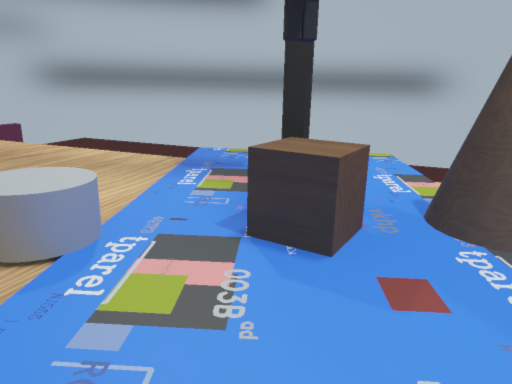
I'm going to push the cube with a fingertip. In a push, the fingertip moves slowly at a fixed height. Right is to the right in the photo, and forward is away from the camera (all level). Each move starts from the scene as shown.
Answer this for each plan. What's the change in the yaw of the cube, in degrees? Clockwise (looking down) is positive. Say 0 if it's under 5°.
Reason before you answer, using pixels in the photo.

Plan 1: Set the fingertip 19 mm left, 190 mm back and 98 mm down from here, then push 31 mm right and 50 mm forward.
Center of mass: (308, 190)
Path: (291, 267) to (344, 222)
Looking along the push, its line passes 20 mm right of the center of mass.
Pushing on the right turns it counterclockwise.
Answer: -43

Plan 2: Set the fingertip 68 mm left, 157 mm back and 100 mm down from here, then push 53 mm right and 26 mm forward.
Center of mass: (308, 190)
Path: (174, 236) to (287, 219)
Looking along the push, its line passes 3 mm left of the center of mass.
The fingertip meets that side 33° from head-on, so it slides along it, and the force ends up left of the center of mass.
That turns it clockwise.
Answer: 28

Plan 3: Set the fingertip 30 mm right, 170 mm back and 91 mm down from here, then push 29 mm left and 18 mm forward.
Center of mass: (308, 190)
Path: (403, 233) to (326, 217)
Looking along the push, its line passes 16 mm left of the center of mass.
Pushing on the left turns it clockwise.
Answer: 32
